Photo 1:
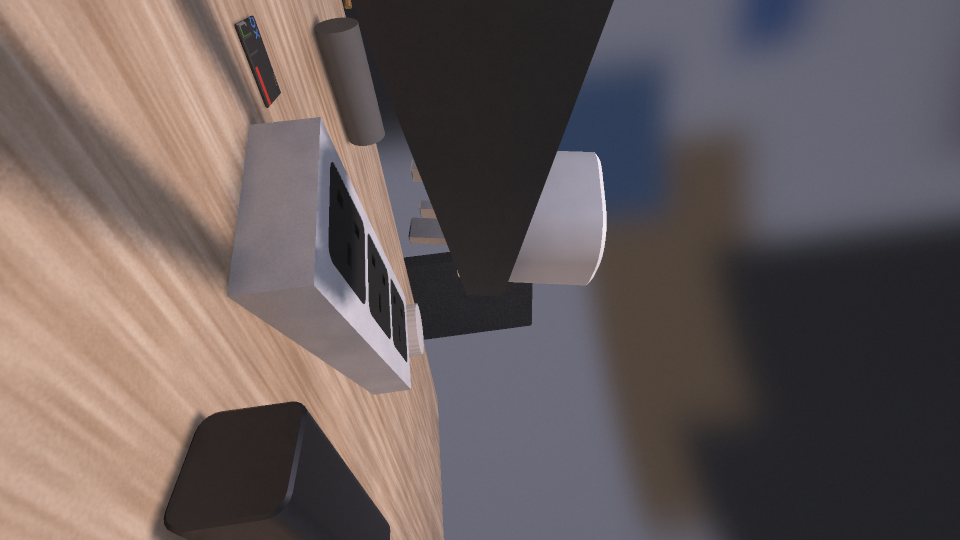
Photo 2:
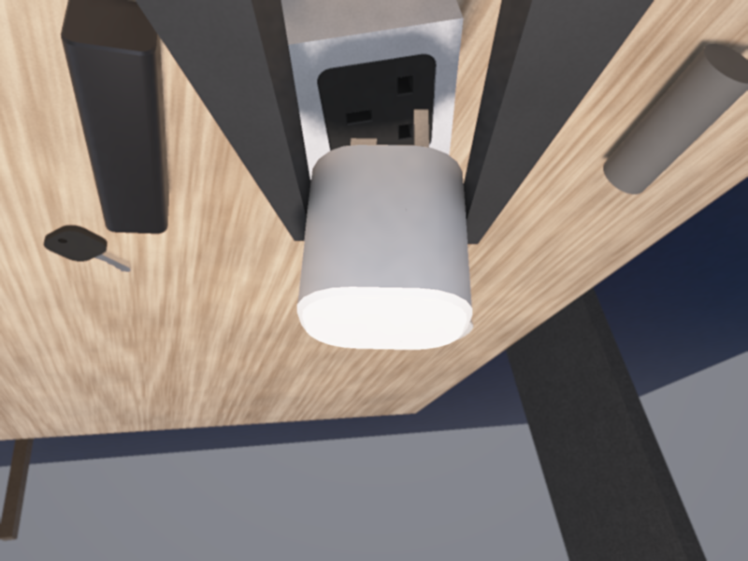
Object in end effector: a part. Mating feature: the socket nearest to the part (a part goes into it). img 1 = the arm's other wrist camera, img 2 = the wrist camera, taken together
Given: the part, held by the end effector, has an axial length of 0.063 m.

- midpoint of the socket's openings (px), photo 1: (349, 237)
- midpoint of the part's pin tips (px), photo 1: (413, 212)
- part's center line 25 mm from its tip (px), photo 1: (484, 215)
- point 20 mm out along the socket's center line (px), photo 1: (402, 231)
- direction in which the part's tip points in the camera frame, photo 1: [-1.00, -0.04, 0.03]
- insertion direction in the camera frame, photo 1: [-0.99, 0.13, -0.04]
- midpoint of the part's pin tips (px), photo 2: (387, 142)
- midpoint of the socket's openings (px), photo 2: (379, 114)
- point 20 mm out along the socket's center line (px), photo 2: (388, 155)
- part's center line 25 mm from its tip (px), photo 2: (386, 206)
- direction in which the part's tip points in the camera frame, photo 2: [0.03, -0.88, 0.47]
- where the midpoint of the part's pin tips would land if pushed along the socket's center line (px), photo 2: (374, 85)
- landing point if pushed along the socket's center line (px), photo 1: (338, 221)

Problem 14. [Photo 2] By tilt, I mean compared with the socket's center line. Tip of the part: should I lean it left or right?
Left.

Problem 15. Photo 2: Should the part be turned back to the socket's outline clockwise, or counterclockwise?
counterclockwise

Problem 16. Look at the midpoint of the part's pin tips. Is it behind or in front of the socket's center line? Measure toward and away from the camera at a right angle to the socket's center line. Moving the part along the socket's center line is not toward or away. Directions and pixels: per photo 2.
in front

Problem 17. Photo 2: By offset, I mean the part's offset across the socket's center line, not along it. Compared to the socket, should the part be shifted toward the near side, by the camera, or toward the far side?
Toward the far side, 13.0 mm.

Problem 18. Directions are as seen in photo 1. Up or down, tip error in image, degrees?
Up 9.1°

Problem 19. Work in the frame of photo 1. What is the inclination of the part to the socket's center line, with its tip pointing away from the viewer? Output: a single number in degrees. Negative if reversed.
5.5

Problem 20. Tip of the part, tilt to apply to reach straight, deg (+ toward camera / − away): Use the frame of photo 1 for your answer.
5.5°
